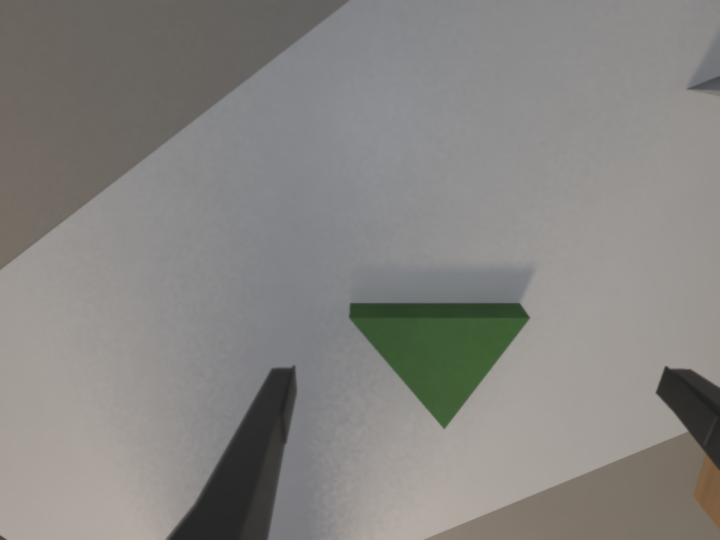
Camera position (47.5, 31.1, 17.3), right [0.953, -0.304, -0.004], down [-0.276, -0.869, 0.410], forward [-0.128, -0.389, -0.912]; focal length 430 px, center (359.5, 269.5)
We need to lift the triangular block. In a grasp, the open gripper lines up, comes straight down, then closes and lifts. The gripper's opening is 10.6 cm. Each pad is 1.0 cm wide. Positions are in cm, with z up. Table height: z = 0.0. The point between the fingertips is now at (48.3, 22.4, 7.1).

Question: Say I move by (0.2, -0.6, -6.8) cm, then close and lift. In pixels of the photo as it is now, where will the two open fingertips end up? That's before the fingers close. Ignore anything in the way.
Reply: (326, 289) and (567, 289)

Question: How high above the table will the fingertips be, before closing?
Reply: 0.4 cm

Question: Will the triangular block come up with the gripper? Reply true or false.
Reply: false
